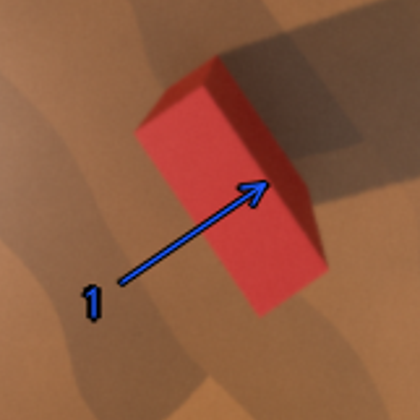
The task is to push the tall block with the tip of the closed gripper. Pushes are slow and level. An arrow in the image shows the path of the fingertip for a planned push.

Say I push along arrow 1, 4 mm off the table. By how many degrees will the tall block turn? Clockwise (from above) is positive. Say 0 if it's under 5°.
-28
